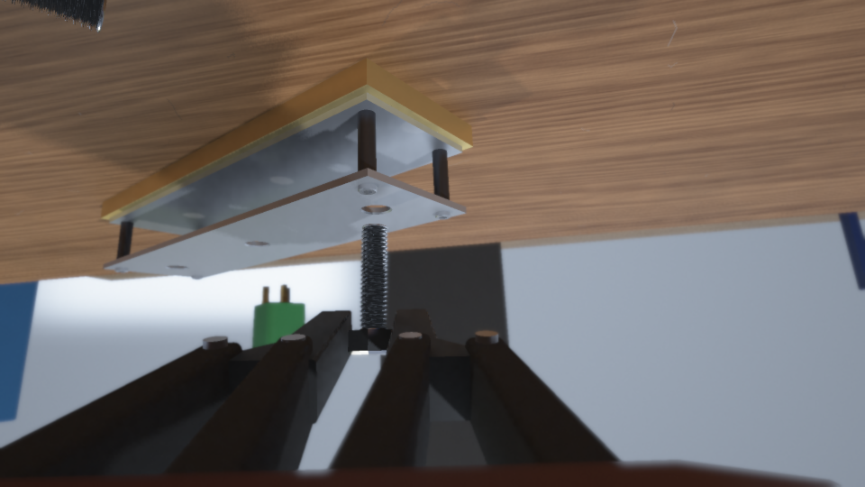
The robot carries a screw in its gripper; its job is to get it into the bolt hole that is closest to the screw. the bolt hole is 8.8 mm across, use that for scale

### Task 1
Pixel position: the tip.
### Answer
[374, 227]

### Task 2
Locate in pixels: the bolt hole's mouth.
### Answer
[376, 209]

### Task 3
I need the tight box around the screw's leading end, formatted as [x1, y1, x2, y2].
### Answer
[361, 223, 387, 230]

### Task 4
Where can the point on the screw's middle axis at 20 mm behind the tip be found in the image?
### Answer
[373, 294]

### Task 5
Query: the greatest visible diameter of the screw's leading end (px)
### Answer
26

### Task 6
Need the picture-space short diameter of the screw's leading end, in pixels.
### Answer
7

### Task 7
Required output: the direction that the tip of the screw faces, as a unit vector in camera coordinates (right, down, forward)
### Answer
[-0.02, -0.96, 0.28]

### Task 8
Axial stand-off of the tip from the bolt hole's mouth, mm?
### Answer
6 mm

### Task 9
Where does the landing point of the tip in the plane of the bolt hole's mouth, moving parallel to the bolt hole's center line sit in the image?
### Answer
[374, 207]

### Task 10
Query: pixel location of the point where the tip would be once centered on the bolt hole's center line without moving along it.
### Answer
[376, 229]

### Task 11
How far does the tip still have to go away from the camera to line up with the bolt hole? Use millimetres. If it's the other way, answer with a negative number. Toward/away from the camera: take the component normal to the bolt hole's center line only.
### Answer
3

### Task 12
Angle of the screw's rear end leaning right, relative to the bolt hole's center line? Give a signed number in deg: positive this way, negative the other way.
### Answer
-2

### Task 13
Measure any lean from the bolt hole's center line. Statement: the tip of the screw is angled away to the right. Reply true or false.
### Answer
true
